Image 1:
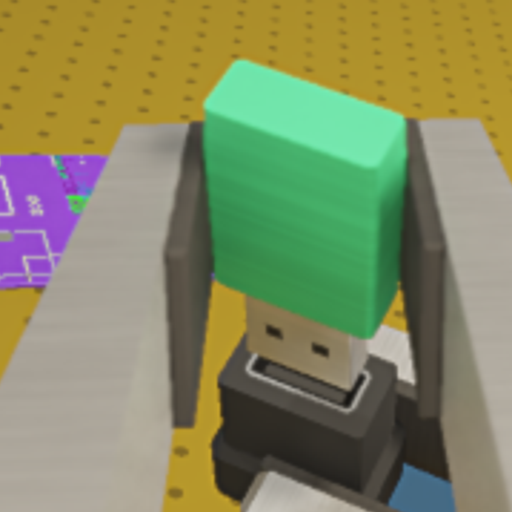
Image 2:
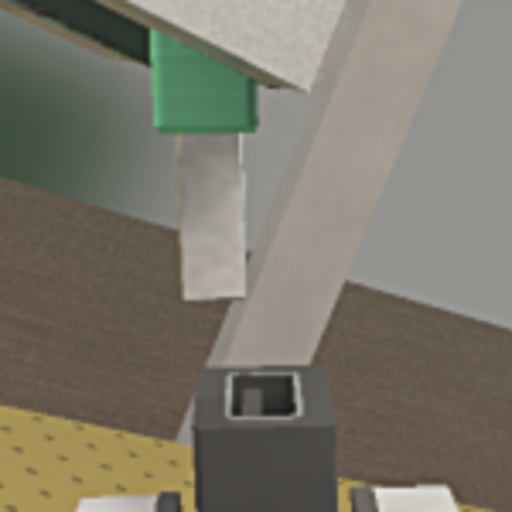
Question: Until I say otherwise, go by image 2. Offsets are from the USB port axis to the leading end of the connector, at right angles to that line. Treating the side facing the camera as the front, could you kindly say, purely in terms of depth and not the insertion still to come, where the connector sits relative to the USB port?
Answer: In front of it
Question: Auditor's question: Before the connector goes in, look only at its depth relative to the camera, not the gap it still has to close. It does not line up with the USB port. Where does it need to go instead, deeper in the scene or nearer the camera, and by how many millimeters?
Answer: Deeper in the scene, 1.6 mm
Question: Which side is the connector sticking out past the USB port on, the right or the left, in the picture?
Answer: left
